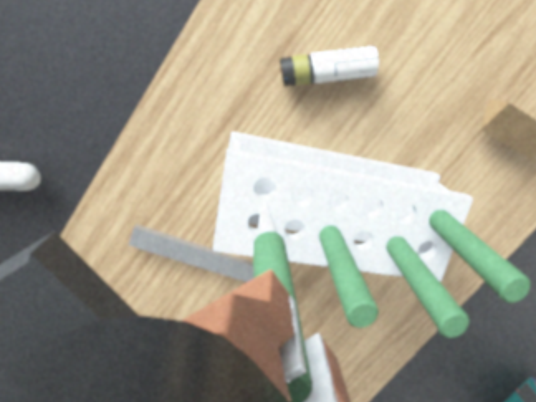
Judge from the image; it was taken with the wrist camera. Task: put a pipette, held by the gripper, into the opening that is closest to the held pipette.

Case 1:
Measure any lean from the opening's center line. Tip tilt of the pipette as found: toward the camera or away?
As found, the tip is tilted 2° toward the camera.

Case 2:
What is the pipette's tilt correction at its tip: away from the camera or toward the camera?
The tip needs 2° away from the camera.

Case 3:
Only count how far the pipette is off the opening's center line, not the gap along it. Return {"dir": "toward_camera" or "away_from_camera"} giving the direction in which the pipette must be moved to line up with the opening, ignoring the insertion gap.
{"dir": "toward_camera"}

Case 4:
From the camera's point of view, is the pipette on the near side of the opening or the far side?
The far side.
